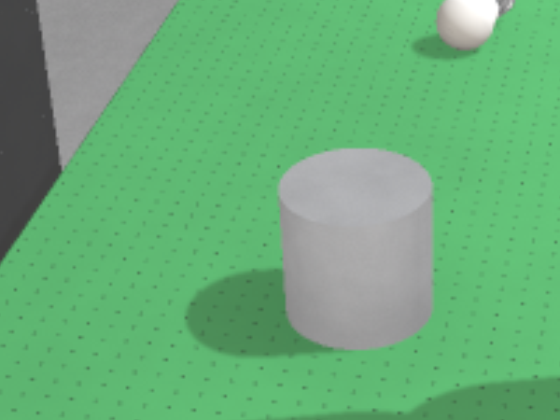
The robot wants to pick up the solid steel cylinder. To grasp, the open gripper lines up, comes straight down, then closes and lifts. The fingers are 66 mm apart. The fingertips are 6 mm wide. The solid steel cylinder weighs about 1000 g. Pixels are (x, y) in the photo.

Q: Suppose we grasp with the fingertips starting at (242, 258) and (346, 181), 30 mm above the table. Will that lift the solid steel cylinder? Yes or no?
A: No
